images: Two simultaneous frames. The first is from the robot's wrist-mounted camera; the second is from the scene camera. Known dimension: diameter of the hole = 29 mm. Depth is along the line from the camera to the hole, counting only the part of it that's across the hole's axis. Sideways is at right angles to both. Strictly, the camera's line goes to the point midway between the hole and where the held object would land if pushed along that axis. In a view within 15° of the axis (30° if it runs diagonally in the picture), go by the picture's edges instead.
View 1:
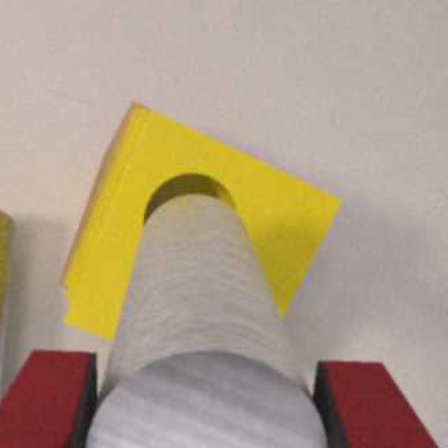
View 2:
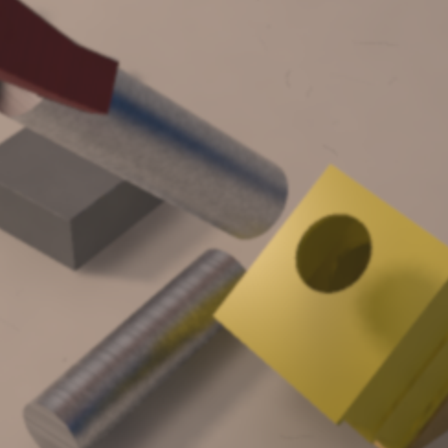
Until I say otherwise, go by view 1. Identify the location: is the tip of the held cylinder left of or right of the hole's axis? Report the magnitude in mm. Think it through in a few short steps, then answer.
Tip at x=194, y=251, hole at x=191, y=222
Gap along the axis ≈ 46.8 mm
Pushed straight in, it lands at x=169, y=220
Its miss has a component of 22.1 px left
Scale that way ≈ 3.29 px/mm
Offset = 22.1 / 3.29 = 6.7 mm
So: left, 6.7 mm

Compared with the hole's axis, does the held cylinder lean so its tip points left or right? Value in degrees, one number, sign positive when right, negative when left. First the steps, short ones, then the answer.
Tip at x=194, y=251
50 mm back along its center line: x=198, y=317
If it were straight, that would be at x=241, y=306
The difference has a component of 42.1 px left
At about 5.56 px/mm, that's 42.1 / 5.56 = 7.6 mm
Its tail end leans asin(7.6 / 50) = 9° that way, so its tip points right
So: 9

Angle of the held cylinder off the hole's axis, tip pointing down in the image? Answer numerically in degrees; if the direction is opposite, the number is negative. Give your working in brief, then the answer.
Tip at x=194, y=251
50 mm back along its center line: x=198, y=317
If it were straight, that would be at x=241, y=306
The difference has a component of 9.9 px down in the image
At about 5.45 px/mm, that's 9.9 / 5.45 = 1.8 mm
Its tail end leans asin(1.8 / 50) = 2° that way, so its tip points up in the image
So: -2

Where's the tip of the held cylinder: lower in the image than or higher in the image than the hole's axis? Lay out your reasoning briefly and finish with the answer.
Tip at x=194, y=251, hole at x=191, y=222
Gap along the axis ≈ 46.8 mm
Pushed straight in, it lands at x=169, y=220
Its miss has a component of 2.1 px up in the image
Scale that way ≈ 3.34 px/mm
Offset = 2.1 / 3.34 = 0.6 mm
So: higher
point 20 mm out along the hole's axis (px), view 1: x=202, y=233
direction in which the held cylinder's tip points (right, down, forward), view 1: [0.02, -0.37, 0.93]
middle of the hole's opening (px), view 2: x=333, y=253
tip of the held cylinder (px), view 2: x=253, y=199
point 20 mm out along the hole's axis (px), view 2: x=307, y=233
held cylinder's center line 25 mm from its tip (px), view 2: x=204, y=171
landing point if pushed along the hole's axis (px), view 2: x=316, y=248

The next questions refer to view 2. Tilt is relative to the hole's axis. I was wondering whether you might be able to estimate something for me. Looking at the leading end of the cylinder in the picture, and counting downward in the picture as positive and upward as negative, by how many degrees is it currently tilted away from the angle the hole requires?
-6°

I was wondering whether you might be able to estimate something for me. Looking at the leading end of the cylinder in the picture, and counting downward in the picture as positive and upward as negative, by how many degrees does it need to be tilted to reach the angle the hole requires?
+6°

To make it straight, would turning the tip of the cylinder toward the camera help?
No

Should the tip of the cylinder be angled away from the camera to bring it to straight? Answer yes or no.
yes
